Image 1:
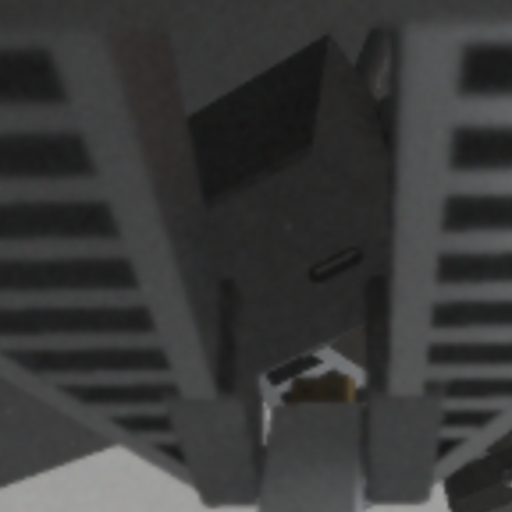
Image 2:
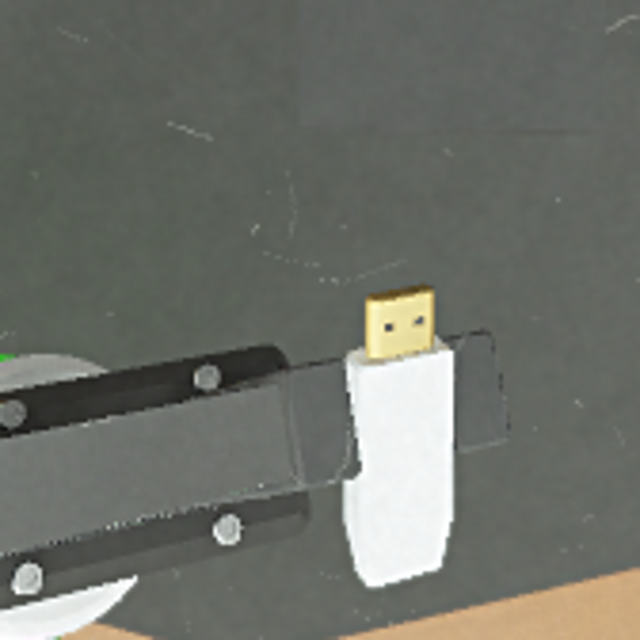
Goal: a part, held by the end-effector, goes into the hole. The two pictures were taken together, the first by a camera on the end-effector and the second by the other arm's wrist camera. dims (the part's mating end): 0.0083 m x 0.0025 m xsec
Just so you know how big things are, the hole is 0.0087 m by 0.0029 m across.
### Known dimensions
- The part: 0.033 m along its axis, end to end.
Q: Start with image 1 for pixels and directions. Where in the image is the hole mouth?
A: (335, 265)

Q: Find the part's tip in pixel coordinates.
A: (323, 381)

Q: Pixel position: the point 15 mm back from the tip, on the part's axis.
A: (315, 461)

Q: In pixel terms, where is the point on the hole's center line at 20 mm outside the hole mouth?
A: (325, 355)

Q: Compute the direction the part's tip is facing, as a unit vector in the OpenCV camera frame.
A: [0.04, -0.66, 0.75]

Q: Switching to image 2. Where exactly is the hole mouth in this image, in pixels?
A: (383, 104)

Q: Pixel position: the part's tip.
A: (399, 292)

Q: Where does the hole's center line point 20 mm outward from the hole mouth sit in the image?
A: (382, 273)

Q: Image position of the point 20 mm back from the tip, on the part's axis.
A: (399, 459)

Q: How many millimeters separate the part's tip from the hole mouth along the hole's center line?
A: 21.0 mm

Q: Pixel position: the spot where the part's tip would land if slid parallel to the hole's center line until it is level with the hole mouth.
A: (400, 112)

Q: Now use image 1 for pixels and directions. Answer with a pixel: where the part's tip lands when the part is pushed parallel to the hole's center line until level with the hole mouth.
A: (333, 286)

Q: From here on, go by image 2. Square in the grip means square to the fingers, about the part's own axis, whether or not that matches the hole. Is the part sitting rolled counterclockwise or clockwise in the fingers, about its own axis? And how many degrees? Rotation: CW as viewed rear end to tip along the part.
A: 4° counterclockwise

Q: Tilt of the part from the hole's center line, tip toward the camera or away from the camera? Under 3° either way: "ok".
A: ok

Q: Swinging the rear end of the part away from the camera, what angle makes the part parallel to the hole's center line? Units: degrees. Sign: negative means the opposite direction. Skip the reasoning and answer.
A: 1

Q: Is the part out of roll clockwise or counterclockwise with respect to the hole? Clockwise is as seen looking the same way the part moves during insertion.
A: clockwise

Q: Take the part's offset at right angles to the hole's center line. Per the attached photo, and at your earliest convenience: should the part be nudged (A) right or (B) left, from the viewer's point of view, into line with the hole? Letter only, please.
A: B

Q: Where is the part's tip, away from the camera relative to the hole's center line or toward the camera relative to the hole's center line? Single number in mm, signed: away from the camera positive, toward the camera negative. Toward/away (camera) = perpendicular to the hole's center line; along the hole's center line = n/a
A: -3.0

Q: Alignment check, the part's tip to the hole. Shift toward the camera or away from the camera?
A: away
